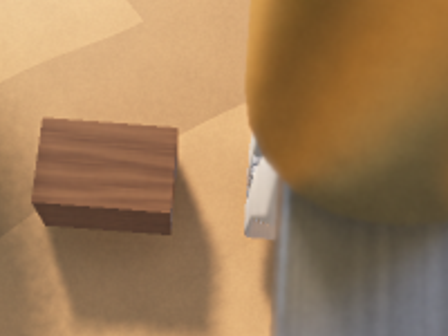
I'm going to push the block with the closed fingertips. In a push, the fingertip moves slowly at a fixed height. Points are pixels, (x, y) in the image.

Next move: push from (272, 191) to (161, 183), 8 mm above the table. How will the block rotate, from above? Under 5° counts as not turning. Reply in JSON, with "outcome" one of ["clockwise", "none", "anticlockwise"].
{"outcome": "none"}
